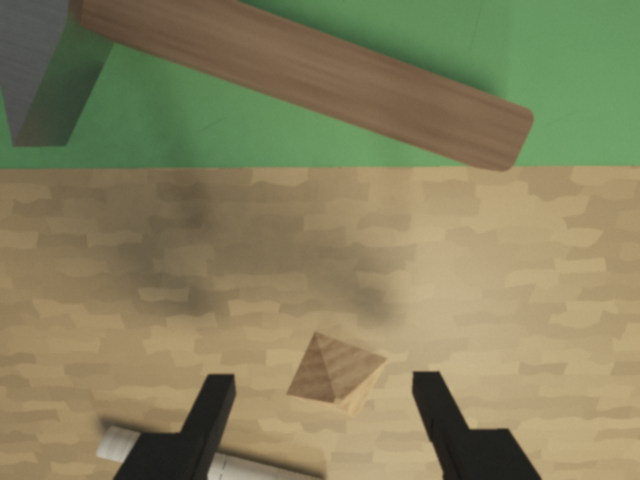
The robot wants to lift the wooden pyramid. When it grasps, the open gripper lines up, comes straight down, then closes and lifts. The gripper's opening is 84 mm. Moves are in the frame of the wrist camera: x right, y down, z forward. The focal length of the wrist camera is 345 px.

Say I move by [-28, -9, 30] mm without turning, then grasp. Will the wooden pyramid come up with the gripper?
No.
